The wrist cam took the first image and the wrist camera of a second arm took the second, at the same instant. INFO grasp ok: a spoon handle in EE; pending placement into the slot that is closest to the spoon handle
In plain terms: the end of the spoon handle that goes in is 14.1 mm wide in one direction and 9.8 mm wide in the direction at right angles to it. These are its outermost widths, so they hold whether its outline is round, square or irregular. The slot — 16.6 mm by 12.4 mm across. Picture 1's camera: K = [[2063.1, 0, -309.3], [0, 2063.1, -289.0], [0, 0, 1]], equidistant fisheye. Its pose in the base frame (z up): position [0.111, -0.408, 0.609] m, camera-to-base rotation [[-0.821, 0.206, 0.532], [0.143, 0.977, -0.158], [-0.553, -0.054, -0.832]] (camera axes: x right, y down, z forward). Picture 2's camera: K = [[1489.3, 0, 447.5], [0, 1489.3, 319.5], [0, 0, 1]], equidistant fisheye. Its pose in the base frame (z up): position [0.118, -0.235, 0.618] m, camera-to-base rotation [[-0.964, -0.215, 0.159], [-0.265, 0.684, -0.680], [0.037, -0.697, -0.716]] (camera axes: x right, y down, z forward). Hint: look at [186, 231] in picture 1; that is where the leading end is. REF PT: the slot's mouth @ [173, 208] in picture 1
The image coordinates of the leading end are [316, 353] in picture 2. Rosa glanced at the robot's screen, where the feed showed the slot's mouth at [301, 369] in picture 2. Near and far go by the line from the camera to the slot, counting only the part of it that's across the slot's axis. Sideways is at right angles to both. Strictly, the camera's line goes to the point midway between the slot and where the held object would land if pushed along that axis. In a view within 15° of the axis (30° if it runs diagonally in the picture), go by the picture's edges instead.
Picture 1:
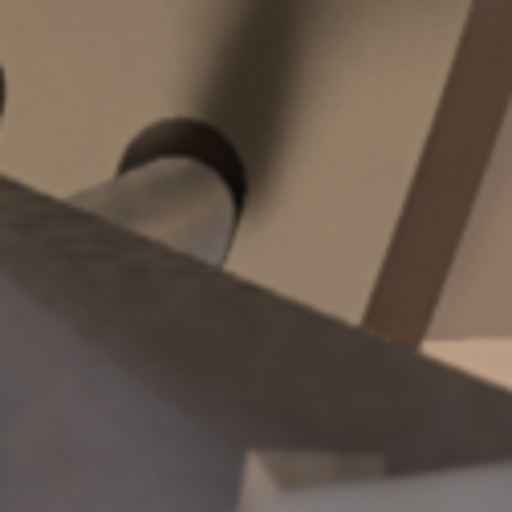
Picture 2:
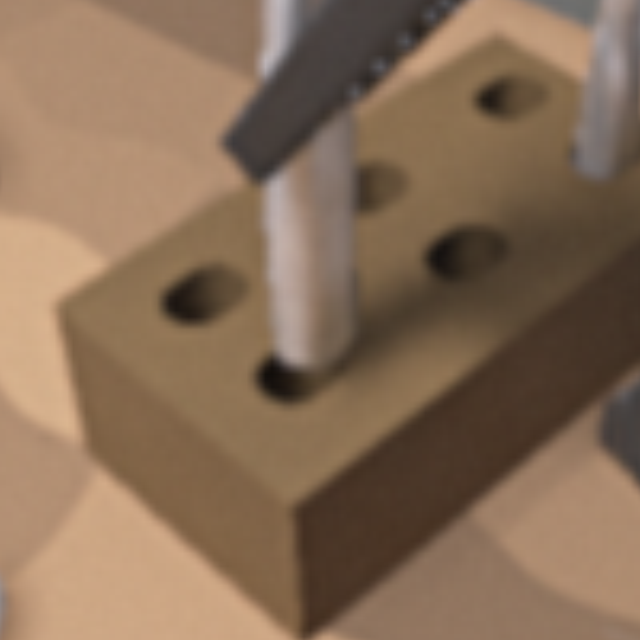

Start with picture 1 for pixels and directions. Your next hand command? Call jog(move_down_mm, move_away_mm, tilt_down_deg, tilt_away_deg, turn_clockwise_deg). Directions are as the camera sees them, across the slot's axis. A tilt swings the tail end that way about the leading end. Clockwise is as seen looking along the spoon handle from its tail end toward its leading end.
jog(-2.3, 2.8, 0, 0, 0)
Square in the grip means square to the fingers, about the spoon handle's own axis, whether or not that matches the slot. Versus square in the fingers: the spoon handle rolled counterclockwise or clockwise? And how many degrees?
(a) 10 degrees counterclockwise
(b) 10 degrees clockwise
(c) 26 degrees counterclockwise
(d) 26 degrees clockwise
b
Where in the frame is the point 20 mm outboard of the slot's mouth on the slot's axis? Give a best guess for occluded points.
[85, 249]
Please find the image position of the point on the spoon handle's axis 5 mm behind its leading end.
[165, 241]
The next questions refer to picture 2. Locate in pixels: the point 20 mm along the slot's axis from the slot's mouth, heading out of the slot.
[296, 281]
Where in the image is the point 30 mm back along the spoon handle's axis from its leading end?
[311, 211]
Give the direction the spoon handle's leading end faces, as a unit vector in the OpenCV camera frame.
[-0.04, 0.70, 0.72]
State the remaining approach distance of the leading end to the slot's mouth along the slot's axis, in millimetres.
6 mm
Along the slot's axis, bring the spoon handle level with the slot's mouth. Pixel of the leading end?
[317, 379]
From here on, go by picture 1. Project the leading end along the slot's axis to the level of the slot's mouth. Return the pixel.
[210, 218]
